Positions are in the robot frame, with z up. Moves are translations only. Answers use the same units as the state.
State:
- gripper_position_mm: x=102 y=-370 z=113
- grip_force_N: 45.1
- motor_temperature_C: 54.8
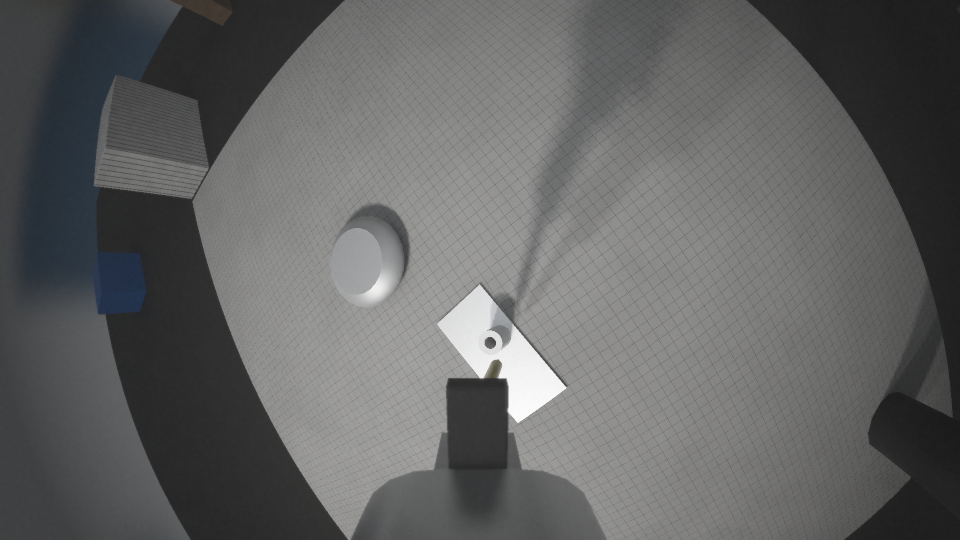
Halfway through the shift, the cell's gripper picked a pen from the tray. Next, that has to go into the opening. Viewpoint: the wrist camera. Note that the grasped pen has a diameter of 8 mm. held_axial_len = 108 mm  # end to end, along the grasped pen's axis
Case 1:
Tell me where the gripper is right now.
x=102 y=-370 z=113

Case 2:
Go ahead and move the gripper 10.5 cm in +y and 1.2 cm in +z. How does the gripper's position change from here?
x=0 y=105 z=12
